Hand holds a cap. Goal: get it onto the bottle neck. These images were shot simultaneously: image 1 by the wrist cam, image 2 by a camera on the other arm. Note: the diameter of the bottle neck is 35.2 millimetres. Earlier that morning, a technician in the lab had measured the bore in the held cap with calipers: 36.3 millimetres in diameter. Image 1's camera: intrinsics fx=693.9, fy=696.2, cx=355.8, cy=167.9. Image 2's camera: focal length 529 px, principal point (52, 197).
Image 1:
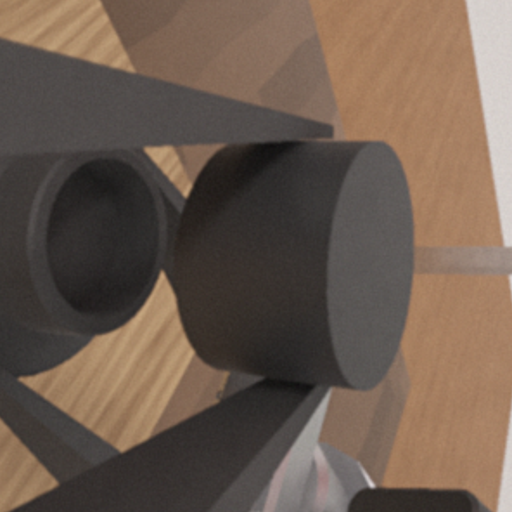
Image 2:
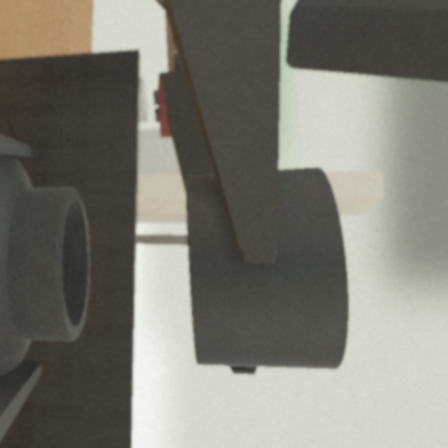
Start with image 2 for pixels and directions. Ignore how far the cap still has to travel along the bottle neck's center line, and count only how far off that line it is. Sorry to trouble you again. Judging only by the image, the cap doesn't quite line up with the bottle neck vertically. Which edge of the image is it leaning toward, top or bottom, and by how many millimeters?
Bottom, 1.0 mm
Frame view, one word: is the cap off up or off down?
down
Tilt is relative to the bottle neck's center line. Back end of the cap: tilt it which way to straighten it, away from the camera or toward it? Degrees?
Away from the camera, 2°
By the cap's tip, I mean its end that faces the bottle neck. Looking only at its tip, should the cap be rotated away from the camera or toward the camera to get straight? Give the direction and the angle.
Toward the camera, 2°
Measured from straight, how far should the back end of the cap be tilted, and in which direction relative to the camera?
2°, away from the camera
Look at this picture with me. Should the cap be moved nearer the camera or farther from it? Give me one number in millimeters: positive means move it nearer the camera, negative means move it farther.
-4.8 mm
